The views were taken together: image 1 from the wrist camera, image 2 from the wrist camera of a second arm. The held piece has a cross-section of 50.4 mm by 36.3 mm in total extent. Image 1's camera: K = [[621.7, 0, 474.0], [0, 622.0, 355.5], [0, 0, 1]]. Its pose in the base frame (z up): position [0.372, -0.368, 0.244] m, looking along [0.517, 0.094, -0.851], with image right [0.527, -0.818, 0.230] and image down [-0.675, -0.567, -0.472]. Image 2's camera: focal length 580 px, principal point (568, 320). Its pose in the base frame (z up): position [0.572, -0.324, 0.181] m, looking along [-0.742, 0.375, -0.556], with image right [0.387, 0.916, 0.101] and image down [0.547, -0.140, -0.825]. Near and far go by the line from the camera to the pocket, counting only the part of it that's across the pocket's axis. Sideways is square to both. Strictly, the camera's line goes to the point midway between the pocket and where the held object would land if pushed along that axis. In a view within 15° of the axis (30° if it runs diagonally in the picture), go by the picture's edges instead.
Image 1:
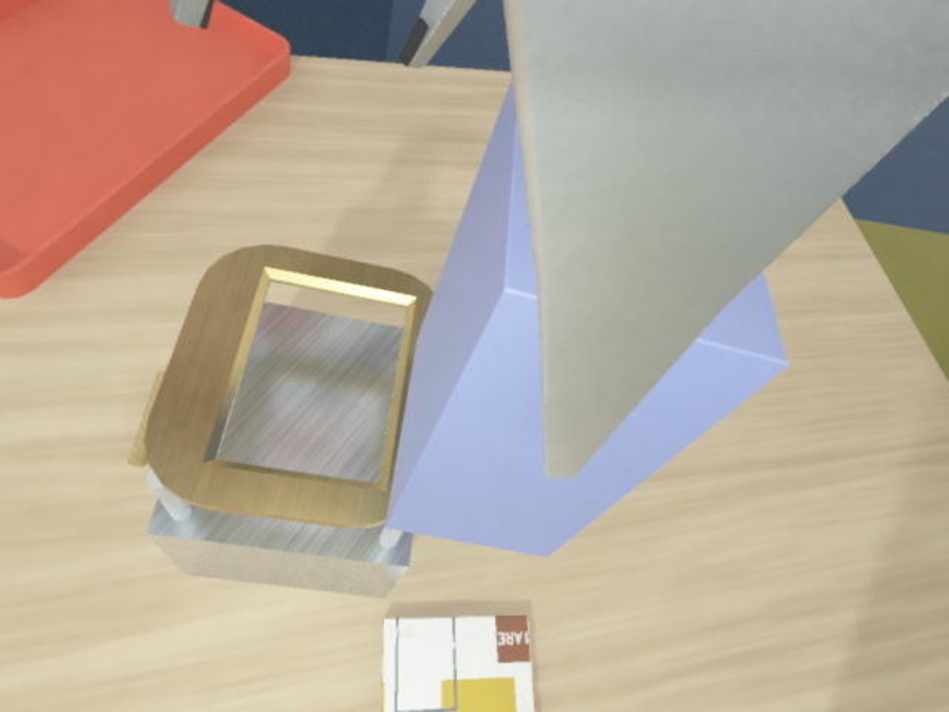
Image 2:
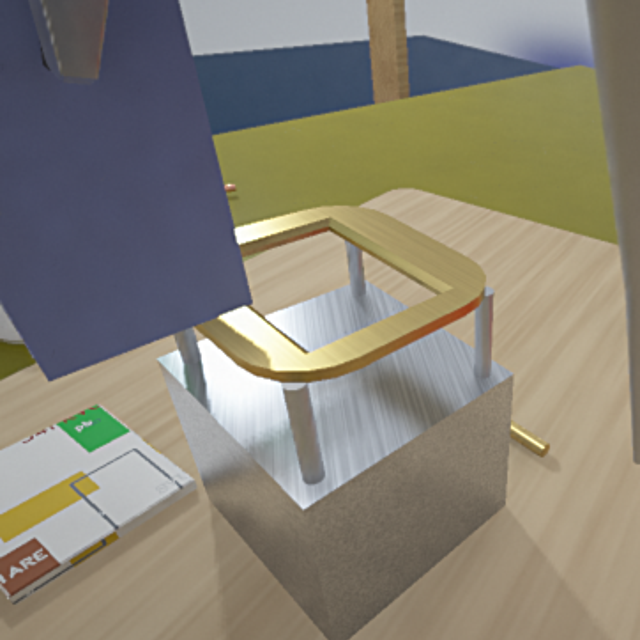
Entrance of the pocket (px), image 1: (321, 371)
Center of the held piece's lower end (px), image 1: (476, 439)
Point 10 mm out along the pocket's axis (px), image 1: (322, 352)
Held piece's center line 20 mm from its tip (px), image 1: (503, 398)
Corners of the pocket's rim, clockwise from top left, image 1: (270, 274), (408, 301), (379, 481), (214, 456)
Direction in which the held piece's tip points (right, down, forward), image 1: [-0.28, 0.55, 0.79]
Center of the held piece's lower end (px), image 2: (111, 278)
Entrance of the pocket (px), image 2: (320, 273)
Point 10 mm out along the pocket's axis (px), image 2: (314, 238)
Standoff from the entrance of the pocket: 7.2 mm
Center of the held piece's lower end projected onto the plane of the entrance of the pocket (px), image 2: (122, 306)
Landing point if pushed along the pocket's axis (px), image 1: (470, 450)

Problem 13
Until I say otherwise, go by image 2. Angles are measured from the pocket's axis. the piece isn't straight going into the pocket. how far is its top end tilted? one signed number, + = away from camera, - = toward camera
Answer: -6.5°

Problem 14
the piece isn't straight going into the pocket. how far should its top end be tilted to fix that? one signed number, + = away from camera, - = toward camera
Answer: +6.5°

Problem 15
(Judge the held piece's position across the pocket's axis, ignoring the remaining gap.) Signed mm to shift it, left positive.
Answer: -42.0 mm

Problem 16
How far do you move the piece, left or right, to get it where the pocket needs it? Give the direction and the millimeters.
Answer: 42.0 mm right

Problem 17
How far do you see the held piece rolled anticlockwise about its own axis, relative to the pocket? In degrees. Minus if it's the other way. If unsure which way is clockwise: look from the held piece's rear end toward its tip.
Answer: -1.7
